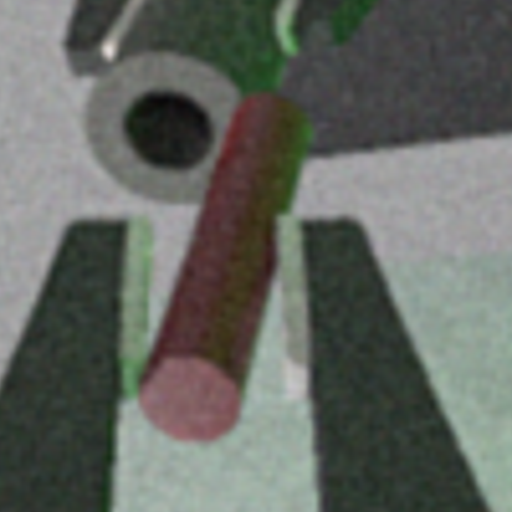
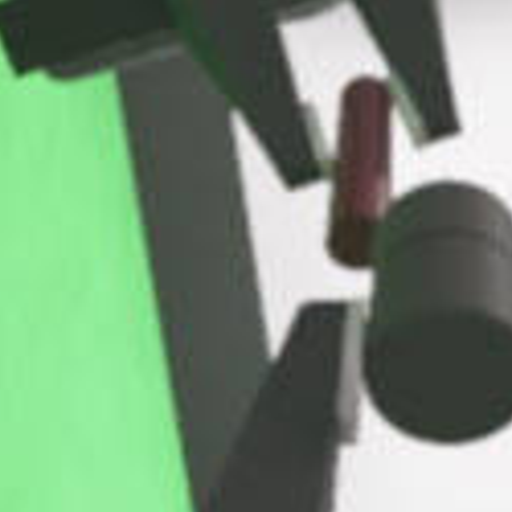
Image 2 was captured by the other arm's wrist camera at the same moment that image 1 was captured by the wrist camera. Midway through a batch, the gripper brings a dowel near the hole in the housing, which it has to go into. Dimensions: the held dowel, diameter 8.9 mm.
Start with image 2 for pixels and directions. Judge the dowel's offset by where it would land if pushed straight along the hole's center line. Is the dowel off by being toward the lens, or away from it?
Away from the lens, 1 mm.
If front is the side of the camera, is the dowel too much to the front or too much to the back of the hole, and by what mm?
Too much to the back, 1 mm.
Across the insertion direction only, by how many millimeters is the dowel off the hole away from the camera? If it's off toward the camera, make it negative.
+1 mm
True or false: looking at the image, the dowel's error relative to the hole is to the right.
False
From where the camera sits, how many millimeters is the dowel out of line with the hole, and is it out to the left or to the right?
12 mm, to the left
